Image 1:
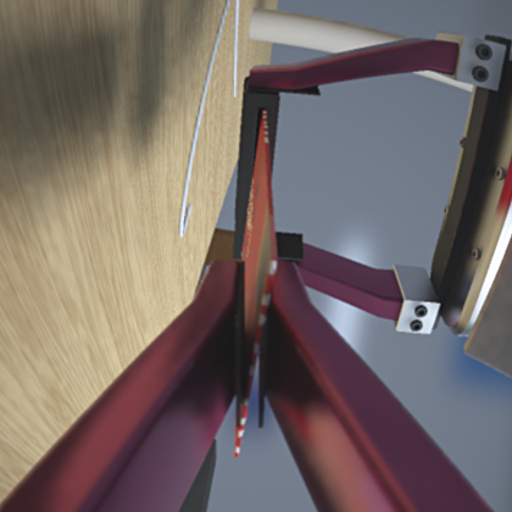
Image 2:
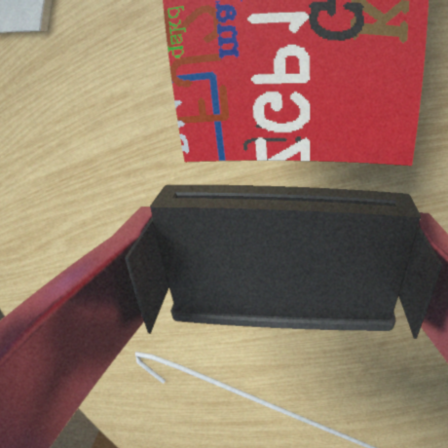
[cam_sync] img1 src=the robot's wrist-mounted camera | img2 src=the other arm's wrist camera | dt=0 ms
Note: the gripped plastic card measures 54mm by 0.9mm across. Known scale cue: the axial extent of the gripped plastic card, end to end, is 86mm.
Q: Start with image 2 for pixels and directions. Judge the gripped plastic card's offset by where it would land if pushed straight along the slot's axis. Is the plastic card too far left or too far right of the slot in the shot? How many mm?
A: Right, 2.3 mm

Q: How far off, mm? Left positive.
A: -2.3 mm

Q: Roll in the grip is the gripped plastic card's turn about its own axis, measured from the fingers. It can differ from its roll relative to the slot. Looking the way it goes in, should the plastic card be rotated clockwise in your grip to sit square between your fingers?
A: No

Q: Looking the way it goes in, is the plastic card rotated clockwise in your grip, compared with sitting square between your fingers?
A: Yes

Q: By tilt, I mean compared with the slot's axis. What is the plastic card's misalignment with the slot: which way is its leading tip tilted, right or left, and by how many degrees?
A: Right, 3 degrees

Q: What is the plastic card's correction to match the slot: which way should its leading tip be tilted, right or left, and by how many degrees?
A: Left, 3 degrees

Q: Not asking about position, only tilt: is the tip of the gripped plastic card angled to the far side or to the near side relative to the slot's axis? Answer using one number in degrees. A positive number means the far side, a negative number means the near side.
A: +1

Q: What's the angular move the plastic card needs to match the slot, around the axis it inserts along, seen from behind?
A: 3 degrees counterclockwise

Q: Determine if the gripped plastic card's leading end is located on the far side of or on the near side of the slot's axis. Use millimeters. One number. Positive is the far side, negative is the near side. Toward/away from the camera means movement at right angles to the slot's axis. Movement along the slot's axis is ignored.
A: +0.5
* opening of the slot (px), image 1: [254, 182]
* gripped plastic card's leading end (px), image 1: [252, 185]
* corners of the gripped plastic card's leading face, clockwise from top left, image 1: [262, 113], [265, 114], [244, 249], [242, 248]
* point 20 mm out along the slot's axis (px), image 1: [253, 204]
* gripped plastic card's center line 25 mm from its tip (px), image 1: [252, 220]
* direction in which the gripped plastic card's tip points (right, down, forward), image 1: [-0.01, -0.66, 0.75]
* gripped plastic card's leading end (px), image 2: [295, 160]
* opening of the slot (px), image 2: [284, 197]
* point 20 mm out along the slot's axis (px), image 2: [286, 117]
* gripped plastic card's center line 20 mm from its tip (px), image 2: [293, 74]
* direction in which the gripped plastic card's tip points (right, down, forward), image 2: [0.02, 0.78, 0.62]
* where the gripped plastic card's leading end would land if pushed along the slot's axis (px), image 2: [294, 196]
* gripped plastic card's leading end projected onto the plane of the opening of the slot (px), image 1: [253, 176]

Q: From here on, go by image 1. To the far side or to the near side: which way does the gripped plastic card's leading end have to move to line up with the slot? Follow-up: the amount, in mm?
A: 2.3 mm to the far side

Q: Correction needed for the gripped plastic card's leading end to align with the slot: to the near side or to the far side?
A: far side
